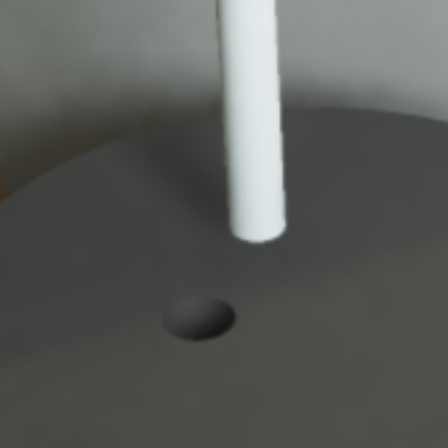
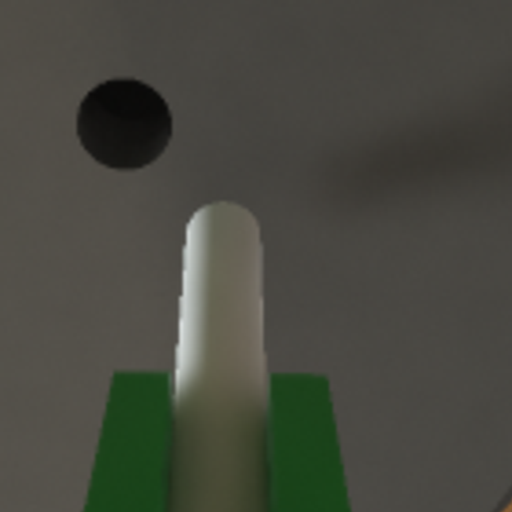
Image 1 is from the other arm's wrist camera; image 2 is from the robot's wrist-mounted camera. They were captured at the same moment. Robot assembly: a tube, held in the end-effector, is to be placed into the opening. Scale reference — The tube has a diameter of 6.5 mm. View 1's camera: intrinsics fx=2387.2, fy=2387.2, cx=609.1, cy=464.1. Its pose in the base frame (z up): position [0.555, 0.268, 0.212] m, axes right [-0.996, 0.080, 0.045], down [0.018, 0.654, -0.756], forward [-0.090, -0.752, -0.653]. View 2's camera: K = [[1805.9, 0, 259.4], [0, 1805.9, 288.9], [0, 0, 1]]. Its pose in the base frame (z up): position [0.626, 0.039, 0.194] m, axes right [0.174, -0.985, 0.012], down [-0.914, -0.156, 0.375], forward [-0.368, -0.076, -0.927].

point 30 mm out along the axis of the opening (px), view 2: [101, 242]
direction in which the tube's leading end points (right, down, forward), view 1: [-0.05, 0.76, 0.65]
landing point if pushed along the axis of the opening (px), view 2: [223, 213]
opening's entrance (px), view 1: [199, 318]
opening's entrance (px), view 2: [124, 124]
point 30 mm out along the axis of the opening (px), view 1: [180, 100]
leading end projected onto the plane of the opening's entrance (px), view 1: [260, 266]
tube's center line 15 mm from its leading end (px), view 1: [251, 118]
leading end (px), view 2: [223, 236]
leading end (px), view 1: [257, 225]

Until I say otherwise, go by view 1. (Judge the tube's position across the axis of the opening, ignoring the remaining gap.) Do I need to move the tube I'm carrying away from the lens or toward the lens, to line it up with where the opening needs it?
I need to move it toward the lens.
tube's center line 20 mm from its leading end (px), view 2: [221, 327]
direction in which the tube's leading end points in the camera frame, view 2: [-0.01, -0.38, 0.92]

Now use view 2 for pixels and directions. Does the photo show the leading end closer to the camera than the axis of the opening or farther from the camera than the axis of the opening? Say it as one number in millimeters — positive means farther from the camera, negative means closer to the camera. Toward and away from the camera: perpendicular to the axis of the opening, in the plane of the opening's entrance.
7
